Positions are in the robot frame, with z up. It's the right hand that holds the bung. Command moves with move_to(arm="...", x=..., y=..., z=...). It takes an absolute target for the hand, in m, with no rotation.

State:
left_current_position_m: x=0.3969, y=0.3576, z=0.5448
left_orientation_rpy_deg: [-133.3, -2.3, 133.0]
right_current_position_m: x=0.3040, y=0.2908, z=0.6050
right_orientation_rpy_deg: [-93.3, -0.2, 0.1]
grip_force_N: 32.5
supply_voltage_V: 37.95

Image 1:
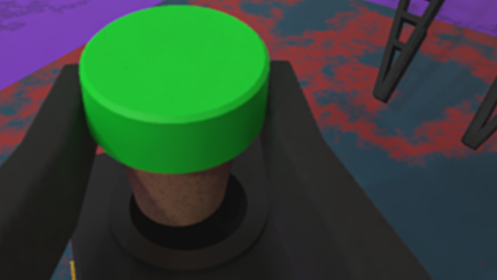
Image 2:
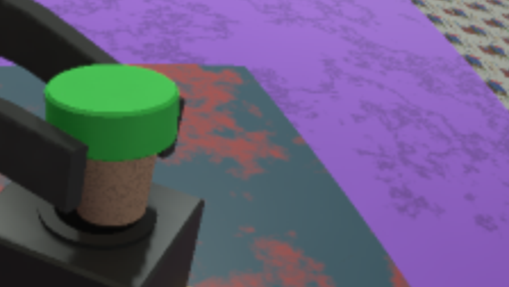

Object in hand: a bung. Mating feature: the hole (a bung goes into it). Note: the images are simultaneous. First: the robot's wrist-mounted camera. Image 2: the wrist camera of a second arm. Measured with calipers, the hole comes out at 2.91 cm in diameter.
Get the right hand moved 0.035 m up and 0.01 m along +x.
move_to(arm="right", x=0.3140, y=0.2908, z=0.6400)
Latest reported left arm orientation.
[-133.3, -2.3, 133.0]
